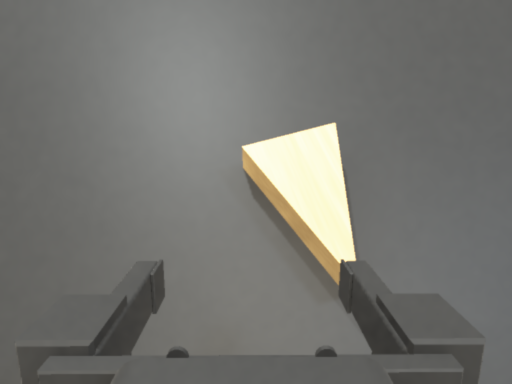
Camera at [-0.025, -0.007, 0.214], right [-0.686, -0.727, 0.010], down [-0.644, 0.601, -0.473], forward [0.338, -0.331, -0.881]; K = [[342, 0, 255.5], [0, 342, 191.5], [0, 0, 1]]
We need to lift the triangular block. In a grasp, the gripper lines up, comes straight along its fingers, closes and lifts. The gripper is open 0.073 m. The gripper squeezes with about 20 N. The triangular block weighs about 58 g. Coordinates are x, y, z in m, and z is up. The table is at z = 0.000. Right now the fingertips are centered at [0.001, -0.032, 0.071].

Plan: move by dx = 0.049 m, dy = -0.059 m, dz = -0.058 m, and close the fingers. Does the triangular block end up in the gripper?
No

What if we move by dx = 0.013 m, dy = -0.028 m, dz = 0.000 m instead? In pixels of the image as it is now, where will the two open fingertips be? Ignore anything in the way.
[196, 215] and [355, 215]

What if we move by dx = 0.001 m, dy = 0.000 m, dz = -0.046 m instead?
[181, 297] and [318, 296]

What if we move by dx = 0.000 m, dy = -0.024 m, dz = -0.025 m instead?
[214, 258] and [358, 257]

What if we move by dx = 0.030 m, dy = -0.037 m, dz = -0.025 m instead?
[196, 202] and [329, 202]
